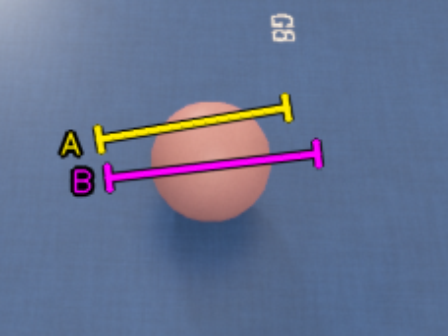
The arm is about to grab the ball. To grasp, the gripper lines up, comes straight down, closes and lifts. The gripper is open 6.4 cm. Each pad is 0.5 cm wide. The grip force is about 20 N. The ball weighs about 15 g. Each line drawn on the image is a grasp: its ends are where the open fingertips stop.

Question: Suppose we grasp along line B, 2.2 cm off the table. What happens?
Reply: It's held firmly, and lifts cleanly.
